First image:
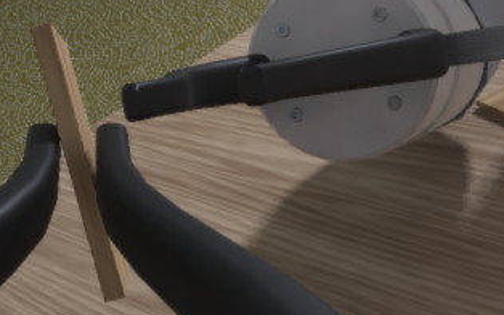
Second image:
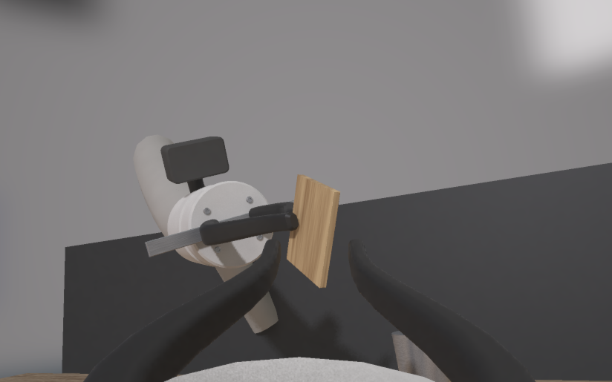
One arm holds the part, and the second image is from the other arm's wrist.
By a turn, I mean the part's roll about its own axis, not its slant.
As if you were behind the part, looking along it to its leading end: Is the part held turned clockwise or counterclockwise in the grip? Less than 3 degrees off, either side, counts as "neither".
counterclockwise
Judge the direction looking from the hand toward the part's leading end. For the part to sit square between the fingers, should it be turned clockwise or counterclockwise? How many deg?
clockwise, 15.6 degrees
